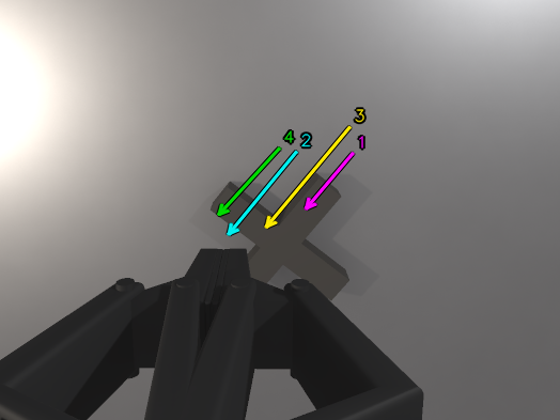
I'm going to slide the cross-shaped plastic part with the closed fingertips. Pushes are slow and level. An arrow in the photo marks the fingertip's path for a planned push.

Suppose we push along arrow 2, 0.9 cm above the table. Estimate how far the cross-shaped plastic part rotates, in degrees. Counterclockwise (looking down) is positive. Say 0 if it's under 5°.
38
